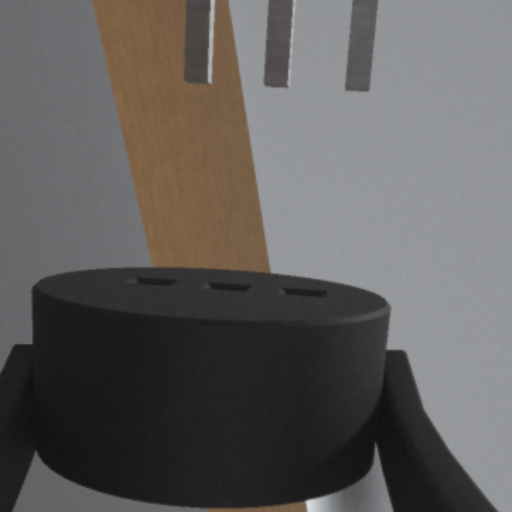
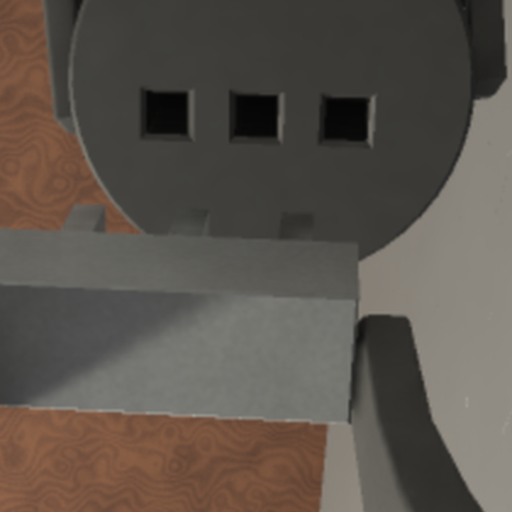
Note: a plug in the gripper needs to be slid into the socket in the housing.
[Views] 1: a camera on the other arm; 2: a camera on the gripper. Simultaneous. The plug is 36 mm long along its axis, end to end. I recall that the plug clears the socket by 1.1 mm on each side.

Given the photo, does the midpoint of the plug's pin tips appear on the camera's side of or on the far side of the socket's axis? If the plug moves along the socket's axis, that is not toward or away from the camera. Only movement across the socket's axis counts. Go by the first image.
far side

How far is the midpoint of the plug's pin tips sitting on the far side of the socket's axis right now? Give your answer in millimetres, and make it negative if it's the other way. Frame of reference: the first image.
3.9

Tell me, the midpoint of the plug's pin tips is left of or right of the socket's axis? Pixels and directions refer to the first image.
right

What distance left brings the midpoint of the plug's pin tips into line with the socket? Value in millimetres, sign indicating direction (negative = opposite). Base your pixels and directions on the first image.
5.8

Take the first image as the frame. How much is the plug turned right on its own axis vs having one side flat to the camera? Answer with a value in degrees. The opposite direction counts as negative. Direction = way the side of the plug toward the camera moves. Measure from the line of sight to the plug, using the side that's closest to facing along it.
-4.8

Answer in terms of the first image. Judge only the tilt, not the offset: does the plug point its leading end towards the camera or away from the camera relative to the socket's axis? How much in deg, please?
0.0°
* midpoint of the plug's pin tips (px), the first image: (276, 86)
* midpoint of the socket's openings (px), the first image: (227, 286)
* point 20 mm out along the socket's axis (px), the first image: (233, 152)
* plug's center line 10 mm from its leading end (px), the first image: (281, 12)
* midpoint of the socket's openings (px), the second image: (256, 117)
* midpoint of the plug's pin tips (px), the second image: (193, 223)
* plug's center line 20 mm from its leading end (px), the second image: (173, 289)
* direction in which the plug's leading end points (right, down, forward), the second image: [0.09, -0.46, 0.88]
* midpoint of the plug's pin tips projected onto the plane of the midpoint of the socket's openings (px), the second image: (215, 149)
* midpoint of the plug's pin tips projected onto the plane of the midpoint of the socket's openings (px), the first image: (263, 285)
